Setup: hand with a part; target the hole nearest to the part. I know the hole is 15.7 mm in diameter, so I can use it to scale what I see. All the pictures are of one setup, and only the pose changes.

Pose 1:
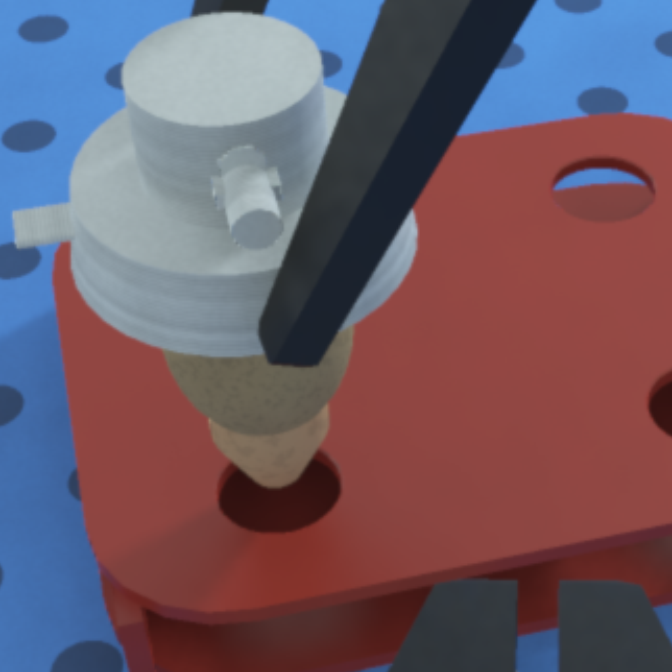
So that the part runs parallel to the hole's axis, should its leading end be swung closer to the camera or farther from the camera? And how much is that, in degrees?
0°
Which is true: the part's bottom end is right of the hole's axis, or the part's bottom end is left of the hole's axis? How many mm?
0 mm
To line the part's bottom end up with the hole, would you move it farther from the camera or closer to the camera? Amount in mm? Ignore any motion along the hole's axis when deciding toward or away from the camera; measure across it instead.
0 mm

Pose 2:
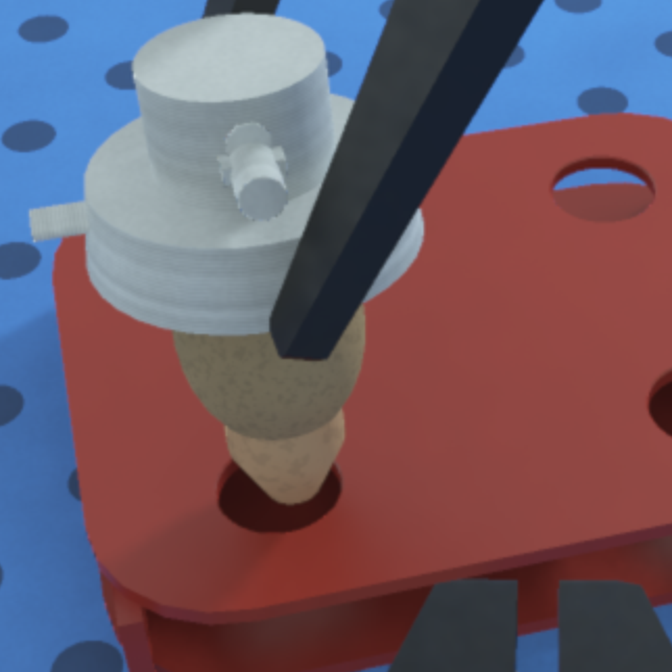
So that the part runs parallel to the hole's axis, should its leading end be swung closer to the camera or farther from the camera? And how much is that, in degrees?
7° farther
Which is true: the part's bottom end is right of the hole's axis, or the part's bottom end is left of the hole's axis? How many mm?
2 mm right
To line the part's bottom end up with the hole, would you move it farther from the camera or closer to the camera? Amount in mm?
1 mm farther

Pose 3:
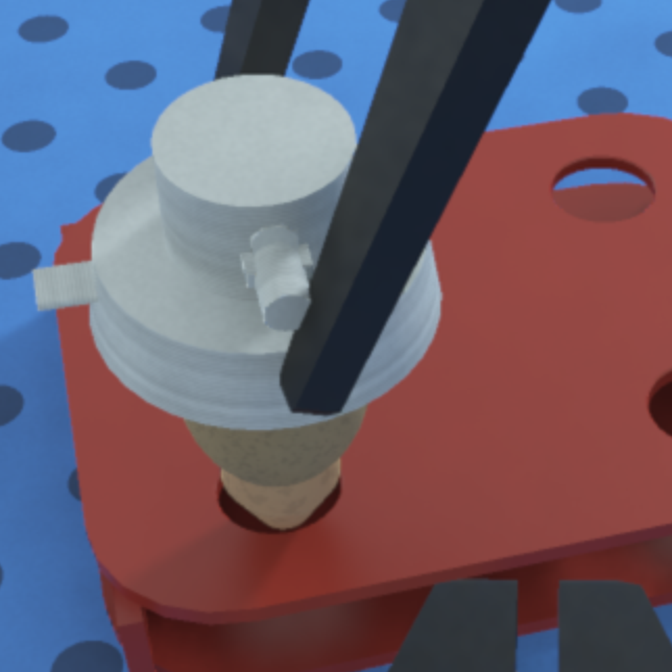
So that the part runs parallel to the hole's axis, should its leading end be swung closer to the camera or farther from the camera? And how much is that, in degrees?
4° closer
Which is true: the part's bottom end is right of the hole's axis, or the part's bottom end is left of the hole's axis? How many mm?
0 mm
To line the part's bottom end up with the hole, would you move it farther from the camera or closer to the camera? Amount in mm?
4 mm farther

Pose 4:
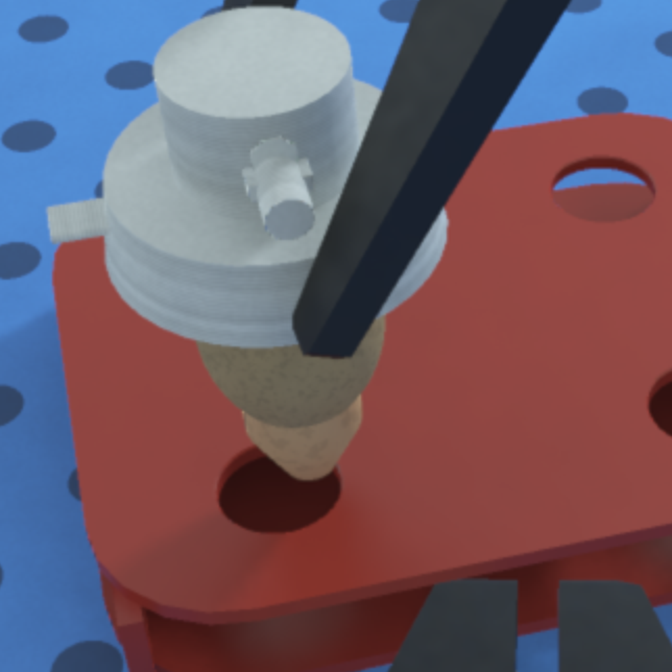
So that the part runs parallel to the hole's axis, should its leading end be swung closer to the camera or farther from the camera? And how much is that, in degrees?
0°
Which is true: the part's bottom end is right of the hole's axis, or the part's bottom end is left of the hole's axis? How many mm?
4 mm right
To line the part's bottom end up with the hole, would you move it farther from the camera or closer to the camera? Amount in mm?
1 mm closer

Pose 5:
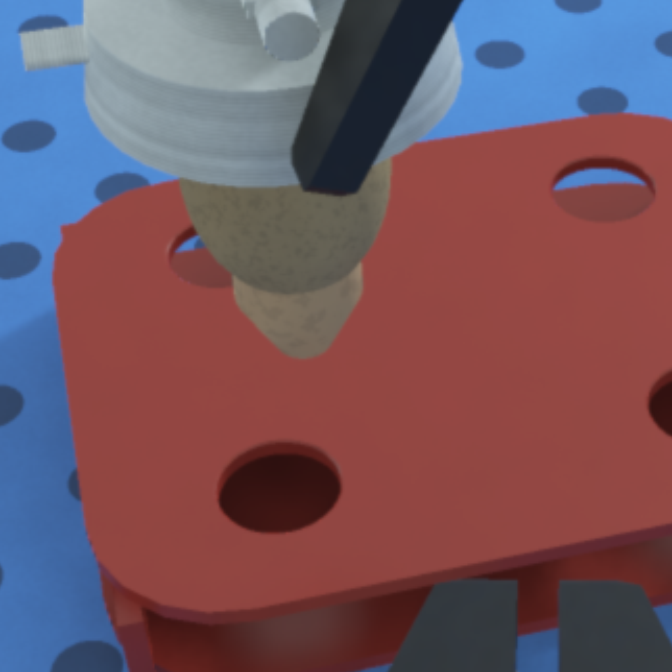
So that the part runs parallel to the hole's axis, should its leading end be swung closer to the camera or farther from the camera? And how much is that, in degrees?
0°
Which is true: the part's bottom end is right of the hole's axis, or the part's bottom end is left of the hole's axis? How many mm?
5 mm right
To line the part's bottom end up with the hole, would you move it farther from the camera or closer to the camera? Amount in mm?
2 mm farther

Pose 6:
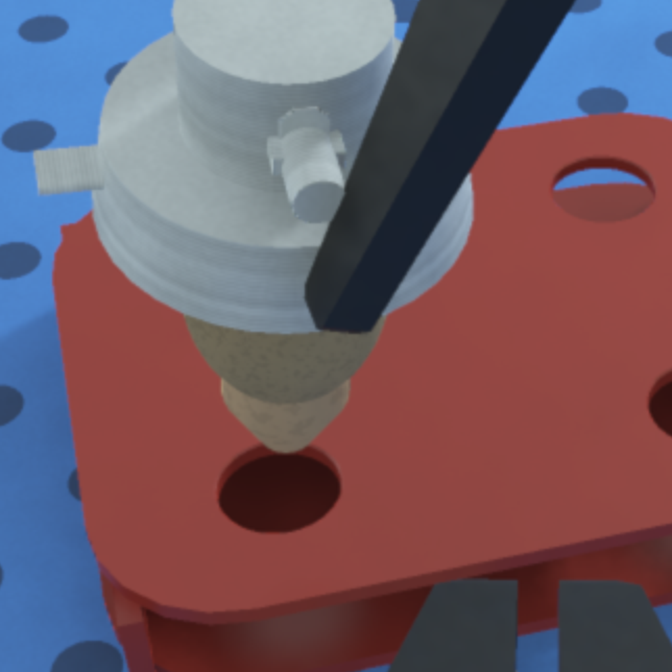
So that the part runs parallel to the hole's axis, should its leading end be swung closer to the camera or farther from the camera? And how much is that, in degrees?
5° closer
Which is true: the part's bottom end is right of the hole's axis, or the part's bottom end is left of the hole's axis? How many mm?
2 mm right
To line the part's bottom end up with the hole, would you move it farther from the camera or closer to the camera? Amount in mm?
9 mm farther

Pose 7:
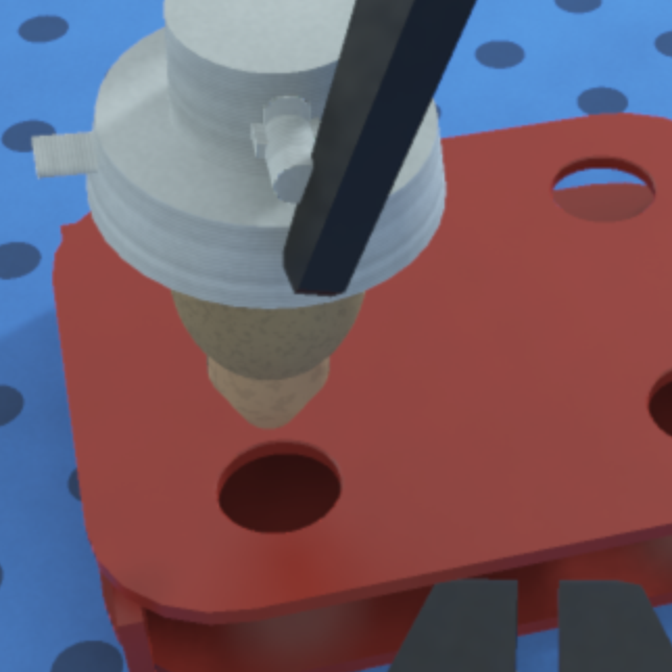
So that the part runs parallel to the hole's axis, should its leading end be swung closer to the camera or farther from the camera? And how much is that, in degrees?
5° closer
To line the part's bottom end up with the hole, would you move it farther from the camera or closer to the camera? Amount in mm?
2 mm closer

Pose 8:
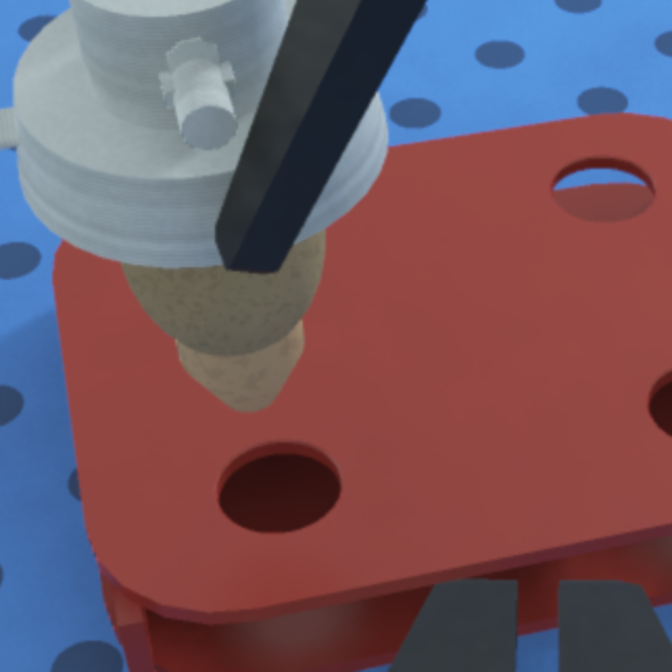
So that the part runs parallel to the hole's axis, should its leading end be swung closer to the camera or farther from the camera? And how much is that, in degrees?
1° closer
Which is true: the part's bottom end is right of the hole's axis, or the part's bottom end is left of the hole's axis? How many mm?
2 mm left
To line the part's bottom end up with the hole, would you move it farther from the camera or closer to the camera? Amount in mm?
2 mm farther
